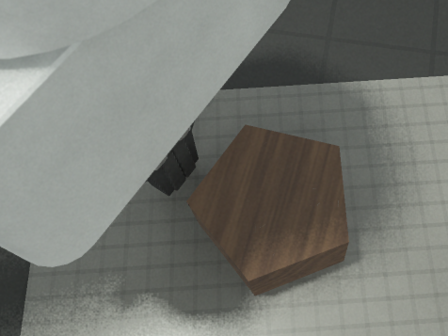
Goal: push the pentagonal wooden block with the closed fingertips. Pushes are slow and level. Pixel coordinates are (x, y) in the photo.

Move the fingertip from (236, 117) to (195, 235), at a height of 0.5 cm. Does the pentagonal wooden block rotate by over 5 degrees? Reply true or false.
true

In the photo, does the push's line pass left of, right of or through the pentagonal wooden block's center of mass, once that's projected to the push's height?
Left of it

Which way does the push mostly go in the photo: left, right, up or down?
down
